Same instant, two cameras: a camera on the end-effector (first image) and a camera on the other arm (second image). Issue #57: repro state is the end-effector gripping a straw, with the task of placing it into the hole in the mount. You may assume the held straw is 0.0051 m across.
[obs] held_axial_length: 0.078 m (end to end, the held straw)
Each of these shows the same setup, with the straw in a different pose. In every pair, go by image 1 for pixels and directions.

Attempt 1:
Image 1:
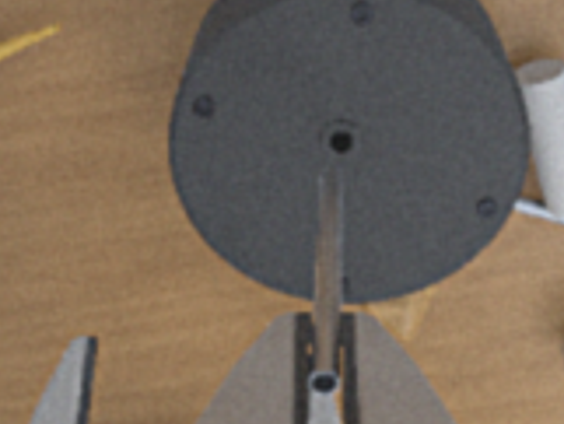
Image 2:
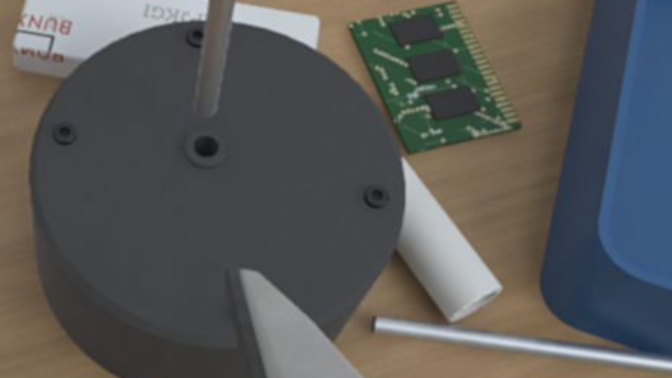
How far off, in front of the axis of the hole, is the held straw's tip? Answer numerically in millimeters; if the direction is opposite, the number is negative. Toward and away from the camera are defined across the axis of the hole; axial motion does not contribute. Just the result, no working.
0.0

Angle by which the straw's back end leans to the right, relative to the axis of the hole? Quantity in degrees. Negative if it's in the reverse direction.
-1

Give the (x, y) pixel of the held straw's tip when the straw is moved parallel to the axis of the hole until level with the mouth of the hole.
(332, 142)

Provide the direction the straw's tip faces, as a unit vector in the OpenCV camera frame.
[0.02, -0.54, 0.84]

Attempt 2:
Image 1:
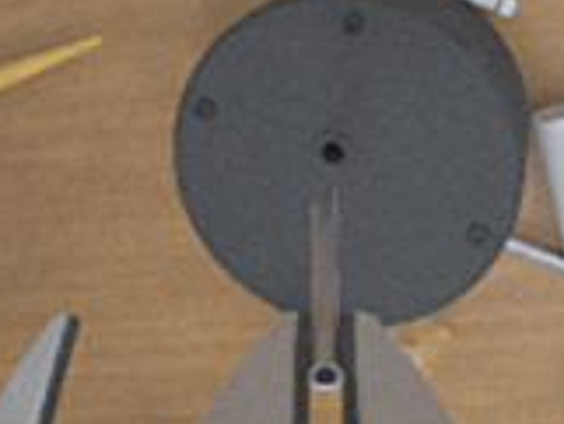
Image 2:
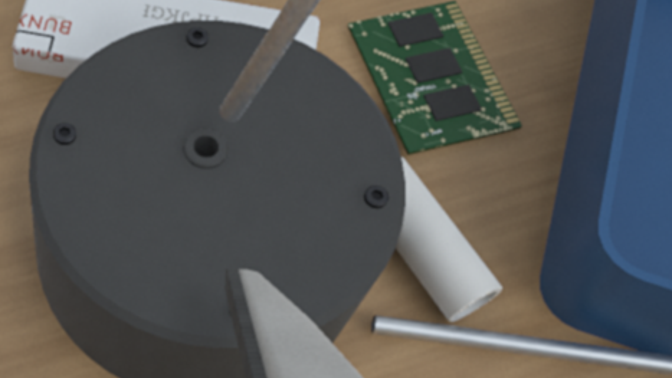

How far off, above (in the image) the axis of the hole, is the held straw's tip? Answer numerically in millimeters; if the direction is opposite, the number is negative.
-3.2

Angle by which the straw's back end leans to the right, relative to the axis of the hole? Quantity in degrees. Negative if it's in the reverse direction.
+12

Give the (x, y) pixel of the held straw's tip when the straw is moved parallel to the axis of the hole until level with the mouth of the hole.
(342, 166)

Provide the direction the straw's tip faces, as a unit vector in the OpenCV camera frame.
[0.00, -0.48, 0.88]

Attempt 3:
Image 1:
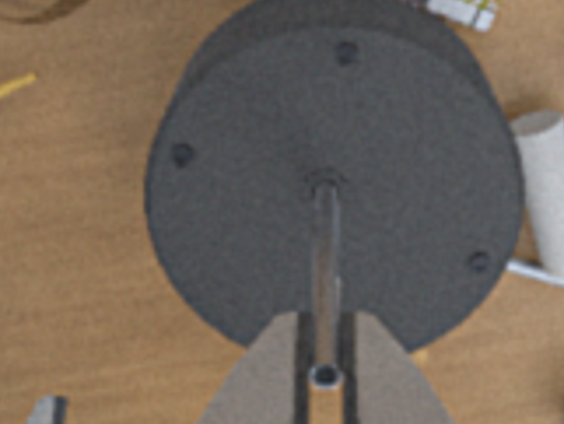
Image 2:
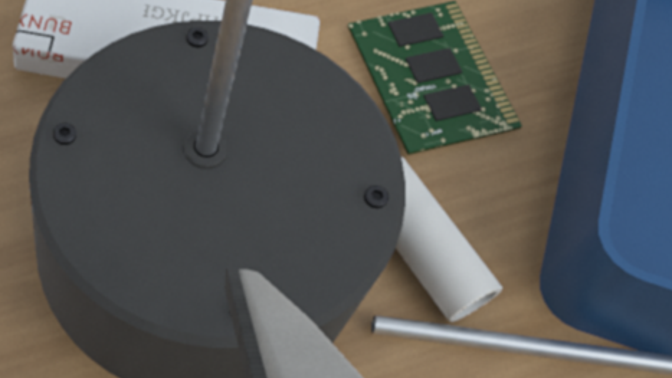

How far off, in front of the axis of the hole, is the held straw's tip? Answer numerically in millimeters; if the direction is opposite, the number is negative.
0.0

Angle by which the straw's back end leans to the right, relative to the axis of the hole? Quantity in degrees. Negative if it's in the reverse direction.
0

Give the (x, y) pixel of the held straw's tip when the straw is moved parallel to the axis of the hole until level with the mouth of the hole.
(325, 192)

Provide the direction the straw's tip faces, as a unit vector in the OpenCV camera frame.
[0.00, -0.48, 0.88]

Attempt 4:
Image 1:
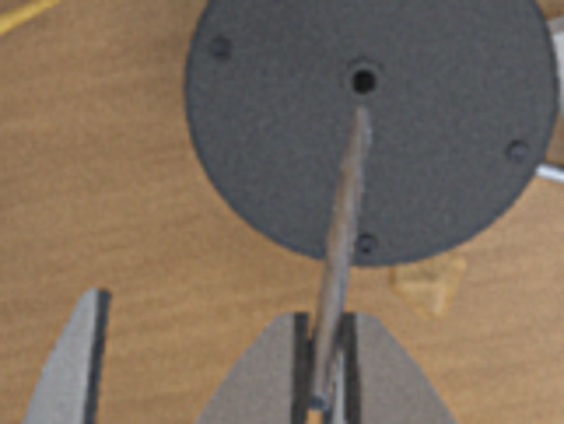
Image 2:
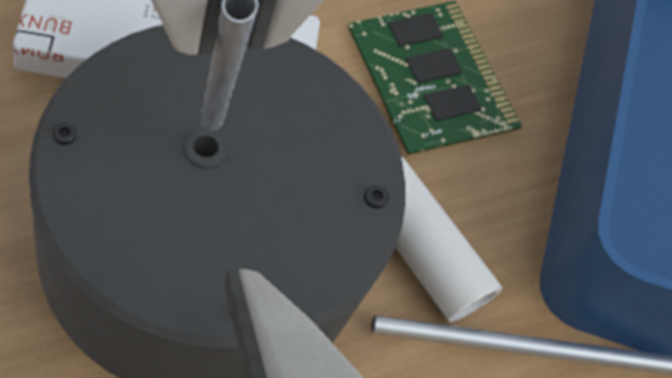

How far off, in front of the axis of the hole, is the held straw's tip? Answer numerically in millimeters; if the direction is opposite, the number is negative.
-3.0

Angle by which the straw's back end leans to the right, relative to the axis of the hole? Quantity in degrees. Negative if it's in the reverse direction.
-9

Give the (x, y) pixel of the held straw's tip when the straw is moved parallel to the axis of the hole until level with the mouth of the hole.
(358, 94)

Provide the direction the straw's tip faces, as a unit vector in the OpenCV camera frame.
[0.12, -0.74, 0.66]
